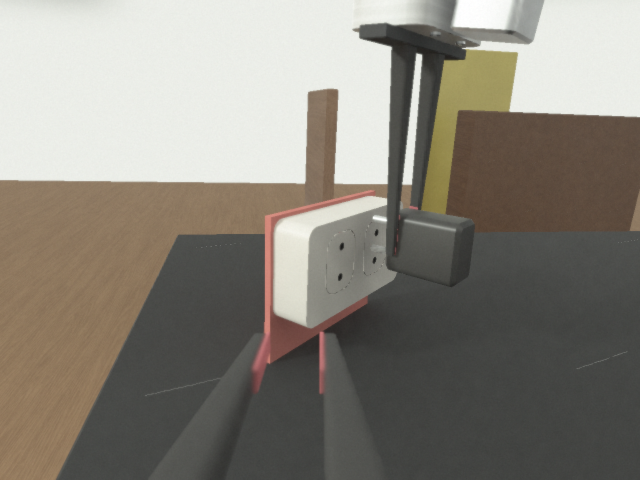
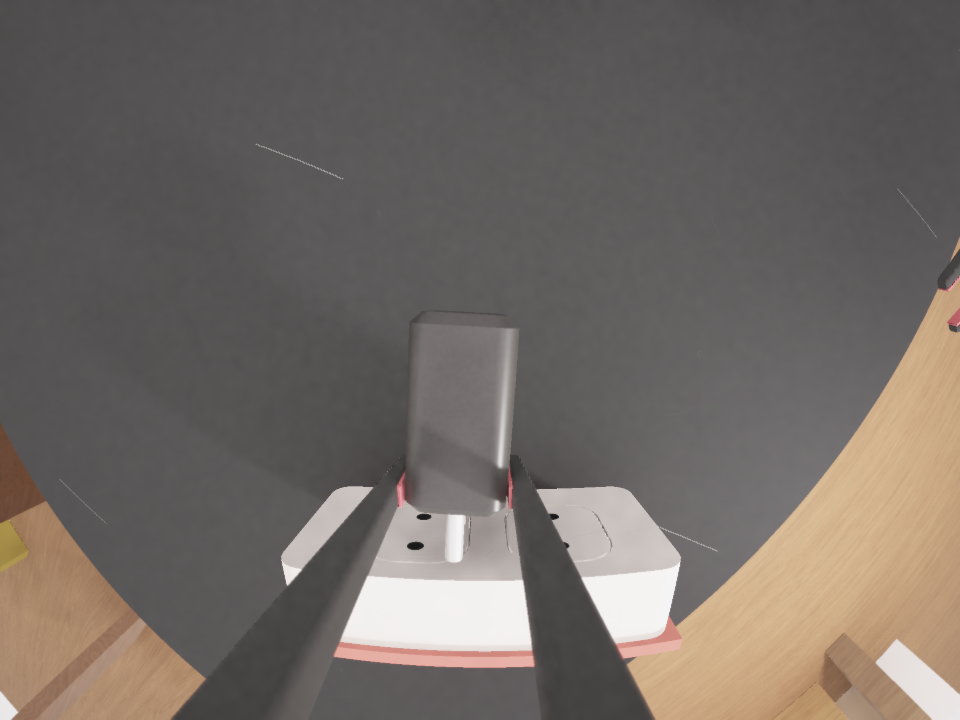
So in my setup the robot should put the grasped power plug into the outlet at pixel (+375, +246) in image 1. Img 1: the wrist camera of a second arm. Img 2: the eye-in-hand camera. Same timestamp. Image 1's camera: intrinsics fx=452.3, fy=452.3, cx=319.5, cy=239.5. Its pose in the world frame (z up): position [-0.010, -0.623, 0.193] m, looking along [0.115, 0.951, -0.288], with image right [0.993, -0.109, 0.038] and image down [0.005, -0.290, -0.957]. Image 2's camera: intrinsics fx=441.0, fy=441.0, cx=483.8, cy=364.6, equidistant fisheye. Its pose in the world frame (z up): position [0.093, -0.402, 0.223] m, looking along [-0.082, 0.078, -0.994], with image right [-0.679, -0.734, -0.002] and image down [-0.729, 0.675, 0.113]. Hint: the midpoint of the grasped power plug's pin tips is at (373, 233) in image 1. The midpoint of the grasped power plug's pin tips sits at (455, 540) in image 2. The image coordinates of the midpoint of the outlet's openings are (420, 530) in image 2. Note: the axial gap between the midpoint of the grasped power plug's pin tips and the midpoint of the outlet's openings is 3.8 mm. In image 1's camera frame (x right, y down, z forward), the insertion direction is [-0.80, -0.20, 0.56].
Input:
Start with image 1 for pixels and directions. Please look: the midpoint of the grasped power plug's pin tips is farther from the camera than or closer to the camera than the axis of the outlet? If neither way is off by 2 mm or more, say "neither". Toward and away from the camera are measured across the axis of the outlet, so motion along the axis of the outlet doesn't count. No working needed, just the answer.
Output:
closer

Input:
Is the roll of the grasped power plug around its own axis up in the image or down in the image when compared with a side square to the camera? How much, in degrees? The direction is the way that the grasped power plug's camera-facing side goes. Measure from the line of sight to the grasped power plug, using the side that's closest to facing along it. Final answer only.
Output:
down, 18°

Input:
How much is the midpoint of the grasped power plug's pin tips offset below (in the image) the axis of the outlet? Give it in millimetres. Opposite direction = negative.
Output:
-8

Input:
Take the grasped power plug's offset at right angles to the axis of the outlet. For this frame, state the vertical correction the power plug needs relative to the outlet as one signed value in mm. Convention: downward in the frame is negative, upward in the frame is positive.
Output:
-8 mm

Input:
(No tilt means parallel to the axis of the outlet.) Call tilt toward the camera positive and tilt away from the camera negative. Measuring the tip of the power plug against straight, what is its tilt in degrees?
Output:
-4°

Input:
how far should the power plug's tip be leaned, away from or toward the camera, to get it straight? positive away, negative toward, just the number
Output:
-4°
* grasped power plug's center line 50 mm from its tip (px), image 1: (448, 249)
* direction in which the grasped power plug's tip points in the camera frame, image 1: [-0.77, -0.20, 0.61]
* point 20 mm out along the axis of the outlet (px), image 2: (416, 468)
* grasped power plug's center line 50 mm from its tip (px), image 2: (465, 355)
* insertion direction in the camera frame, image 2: [0.00, 0.99, 0.11]
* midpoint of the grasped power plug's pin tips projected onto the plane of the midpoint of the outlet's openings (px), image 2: (456, 552)
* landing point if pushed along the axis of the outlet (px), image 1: (367, 231)
